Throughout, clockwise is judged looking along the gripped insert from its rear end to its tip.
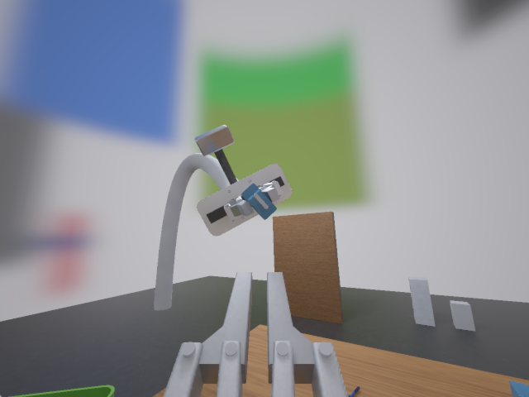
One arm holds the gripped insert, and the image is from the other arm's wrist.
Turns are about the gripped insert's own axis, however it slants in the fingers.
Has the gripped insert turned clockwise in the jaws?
yes
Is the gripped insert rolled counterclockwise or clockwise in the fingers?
clockwise
